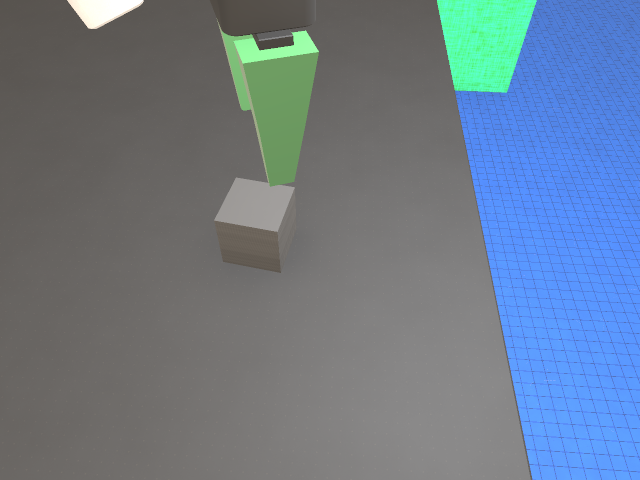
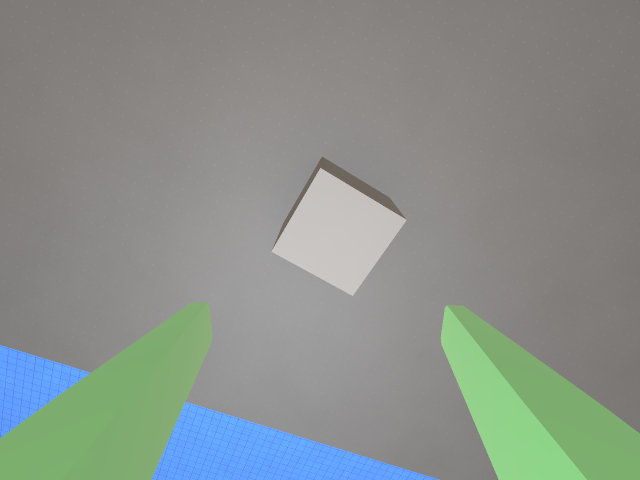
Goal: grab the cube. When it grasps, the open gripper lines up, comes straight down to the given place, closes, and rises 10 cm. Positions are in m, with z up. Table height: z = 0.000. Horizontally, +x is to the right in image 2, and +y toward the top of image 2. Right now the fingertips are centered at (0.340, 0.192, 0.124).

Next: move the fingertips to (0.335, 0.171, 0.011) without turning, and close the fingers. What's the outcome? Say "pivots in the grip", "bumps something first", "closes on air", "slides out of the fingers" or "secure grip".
slides out of the fingers
